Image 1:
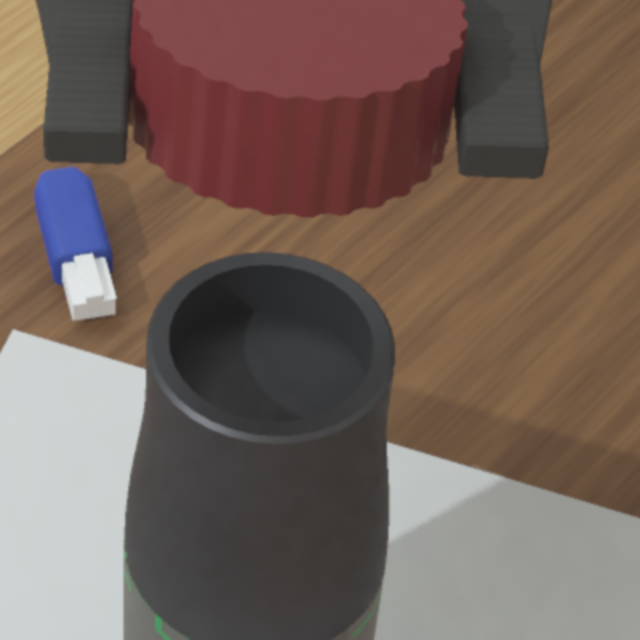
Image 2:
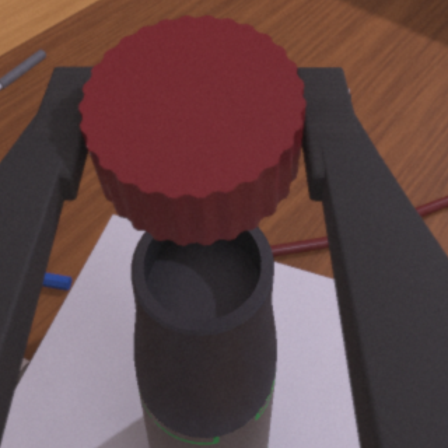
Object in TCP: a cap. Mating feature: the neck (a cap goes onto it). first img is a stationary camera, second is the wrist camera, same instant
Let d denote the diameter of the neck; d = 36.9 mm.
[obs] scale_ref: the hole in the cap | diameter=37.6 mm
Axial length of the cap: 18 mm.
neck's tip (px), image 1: (270, 340)
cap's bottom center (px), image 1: (286, 119)
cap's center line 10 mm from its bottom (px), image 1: (293, 57)
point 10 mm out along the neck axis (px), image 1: (274, 296)
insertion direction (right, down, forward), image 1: [0.03, 0.70, 0.71]
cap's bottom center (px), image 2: (198, 147)
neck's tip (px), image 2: (202, 261)
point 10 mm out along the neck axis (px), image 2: (201, 238)
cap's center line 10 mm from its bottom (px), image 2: (195, 119)
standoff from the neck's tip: 45 mm
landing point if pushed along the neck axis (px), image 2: (202, 266)
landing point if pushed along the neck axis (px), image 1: (269, 334)

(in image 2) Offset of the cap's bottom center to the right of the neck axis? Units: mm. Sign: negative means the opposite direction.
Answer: 0

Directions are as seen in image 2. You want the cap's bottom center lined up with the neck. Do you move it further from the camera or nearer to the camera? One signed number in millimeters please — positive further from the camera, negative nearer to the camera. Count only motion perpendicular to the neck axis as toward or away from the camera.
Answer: +1

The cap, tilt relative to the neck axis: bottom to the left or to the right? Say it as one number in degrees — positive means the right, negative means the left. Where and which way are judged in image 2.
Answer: +3

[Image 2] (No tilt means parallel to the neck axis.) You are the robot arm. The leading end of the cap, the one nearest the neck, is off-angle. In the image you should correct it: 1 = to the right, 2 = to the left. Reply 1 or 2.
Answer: 2

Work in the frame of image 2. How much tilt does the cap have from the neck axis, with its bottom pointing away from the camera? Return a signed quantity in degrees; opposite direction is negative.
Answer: +9

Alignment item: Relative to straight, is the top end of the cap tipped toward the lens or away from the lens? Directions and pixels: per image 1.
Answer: The top end is tipped 9° away from the lens.

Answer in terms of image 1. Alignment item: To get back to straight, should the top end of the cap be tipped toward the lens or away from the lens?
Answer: The top end should be tipped 9° toward the lens.
